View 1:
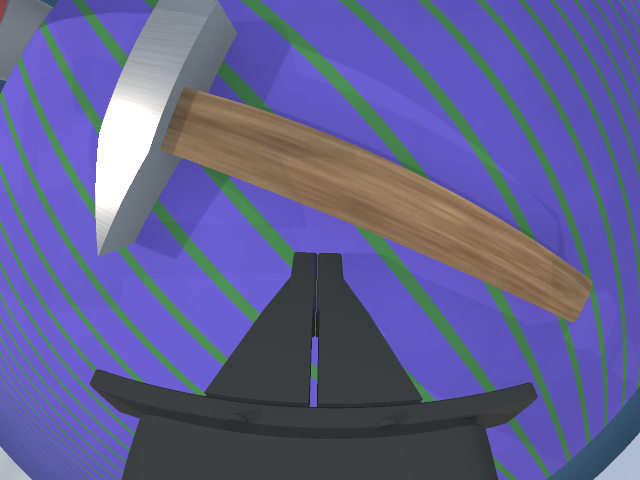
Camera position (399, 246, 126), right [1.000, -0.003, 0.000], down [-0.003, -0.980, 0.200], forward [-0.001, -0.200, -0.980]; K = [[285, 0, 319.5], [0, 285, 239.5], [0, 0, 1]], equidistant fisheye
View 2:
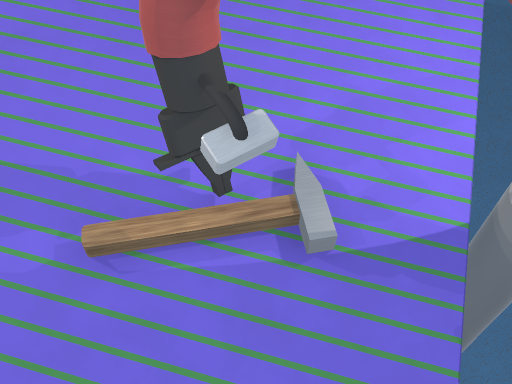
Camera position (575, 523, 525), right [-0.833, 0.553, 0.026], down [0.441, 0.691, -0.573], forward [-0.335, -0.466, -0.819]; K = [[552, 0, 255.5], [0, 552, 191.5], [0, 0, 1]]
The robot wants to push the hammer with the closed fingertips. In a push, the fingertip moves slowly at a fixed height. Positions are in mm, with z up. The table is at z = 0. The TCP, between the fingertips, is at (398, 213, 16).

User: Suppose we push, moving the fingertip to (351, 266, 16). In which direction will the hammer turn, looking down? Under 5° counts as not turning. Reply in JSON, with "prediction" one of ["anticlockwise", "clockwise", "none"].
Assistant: {"prediction": "anticlockwise"}

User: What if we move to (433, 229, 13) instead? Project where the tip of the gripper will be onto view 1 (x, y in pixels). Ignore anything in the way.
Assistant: (402, 226)

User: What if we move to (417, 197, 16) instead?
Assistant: (362, 304)

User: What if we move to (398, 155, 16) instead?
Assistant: (318, 380)
